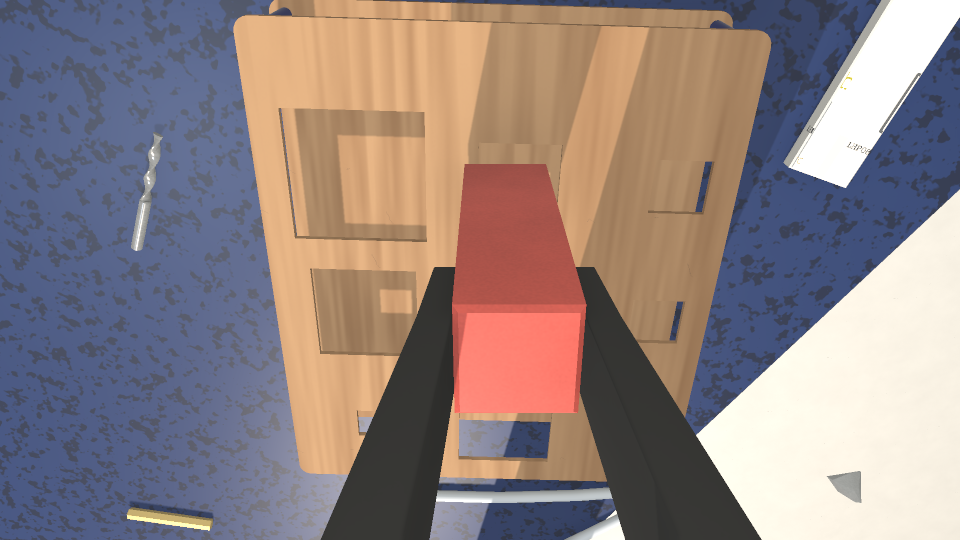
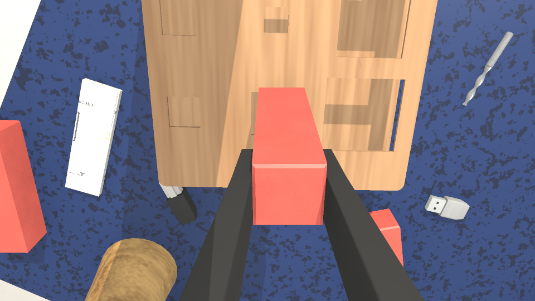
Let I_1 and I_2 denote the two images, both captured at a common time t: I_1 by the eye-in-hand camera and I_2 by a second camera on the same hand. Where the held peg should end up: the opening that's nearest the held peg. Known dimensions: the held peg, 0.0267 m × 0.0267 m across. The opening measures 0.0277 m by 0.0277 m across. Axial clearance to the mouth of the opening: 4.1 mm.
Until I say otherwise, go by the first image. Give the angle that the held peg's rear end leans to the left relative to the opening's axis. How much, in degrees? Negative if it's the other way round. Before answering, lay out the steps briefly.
Tip at (504, 201)
50 mm back along its center line: (509, 264)
If it were straight, that would be at (507, 275)
The difference has a component of 2.9 px to the right
At about 3.68 px/mm, that's 2.9 / 3.68 = 0.8 mm
Its rear end leans asin(0.8 / 50) = 1° that way, so its tip points to the left
Final answer: -1
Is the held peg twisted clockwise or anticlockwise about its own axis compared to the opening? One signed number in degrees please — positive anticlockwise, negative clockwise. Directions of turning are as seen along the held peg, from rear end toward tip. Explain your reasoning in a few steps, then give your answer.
Across its tip, its midline runs from (468, 201) to (540, 201)
Matched to the opening, that would run from (468, 200) to (540, 202)
So it's rolled about 2° anticlockwise
Final answer: 2
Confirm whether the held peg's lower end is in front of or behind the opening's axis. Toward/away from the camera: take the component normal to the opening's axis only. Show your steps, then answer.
The first image: tip at (504, 201), opening at (518, 183)
The second image: tip at (281, 108), opening at (273, 114)
Let g be the gap along the axis, d the offset away from the first image's camera, and s the offset to the right in the first image
s ≈ -5.1 mm
In the first image it looks 5.6 mm out along the axis: 0.38 g + 0.93 d + 0.03 s = 5.6
In the second image it looks -3.2 mm out along the axis: 0.28 g - 0.96 d + 0.01 s = -3.2
Solving: g = 4.1 mm, d = 4.5 mm
Final answer: Behind
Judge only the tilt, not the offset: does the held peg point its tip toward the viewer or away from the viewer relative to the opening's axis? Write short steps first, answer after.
If it were straight, the held peg would be seen about 24° from end-on
It's seen about 20° from end-on
Its rear end leans 24 - 20 = 4° toward the viewer, so its tip points away from the viewer
Final answer: Away
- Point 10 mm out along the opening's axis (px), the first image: (519, 194)
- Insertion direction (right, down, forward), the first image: [0.01, -0.50, 0.87]
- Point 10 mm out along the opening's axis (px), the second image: (273, 119)
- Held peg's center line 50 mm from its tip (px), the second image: (284, 142)
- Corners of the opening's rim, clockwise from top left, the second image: (251, 91), (296, 92), (294, 136), (250, 135)
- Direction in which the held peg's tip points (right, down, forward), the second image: [0.00, -0.44, 0.90]
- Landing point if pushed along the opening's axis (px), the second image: (281, 106)
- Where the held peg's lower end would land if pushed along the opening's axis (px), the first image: (504, 196)
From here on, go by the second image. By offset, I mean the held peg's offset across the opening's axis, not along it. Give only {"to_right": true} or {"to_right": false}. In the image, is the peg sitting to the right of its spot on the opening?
{"to_right": true}
